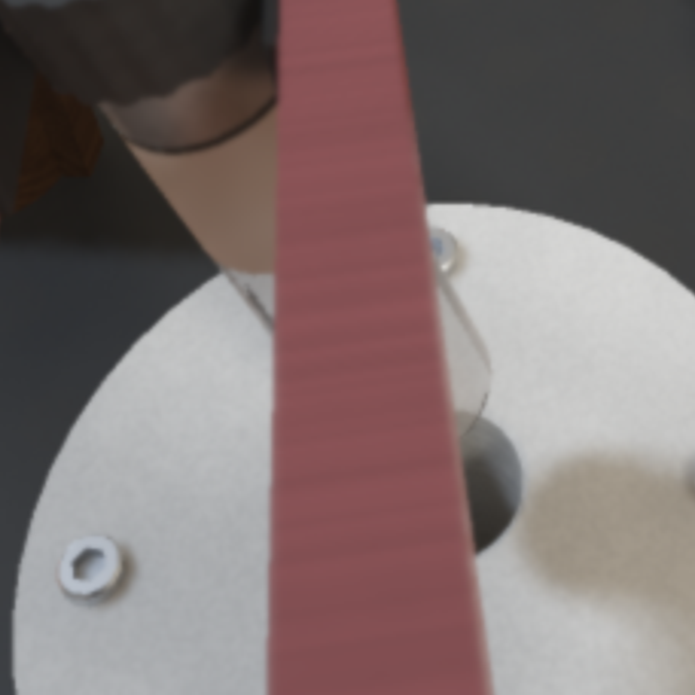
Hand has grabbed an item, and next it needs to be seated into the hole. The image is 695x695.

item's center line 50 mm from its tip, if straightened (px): [343, 36]
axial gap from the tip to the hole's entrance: 24 mm
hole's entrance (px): [441, 481]
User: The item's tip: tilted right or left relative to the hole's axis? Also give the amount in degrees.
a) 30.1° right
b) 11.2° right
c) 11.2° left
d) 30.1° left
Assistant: b
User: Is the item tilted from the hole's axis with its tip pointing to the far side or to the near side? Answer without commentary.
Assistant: far side
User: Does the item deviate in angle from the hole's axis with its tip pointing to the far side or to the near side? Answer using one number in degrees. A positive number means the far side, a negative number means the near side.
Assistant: 1.8
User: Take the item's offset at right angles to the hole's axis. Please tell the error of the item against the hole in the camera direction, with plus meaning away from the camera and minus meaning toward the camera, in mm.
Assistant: -4 mm
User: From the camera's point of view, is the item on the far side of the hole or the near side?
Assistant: The near side
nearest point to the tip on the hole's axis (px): [415, 353]
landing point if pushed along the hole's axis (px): [442, 516]
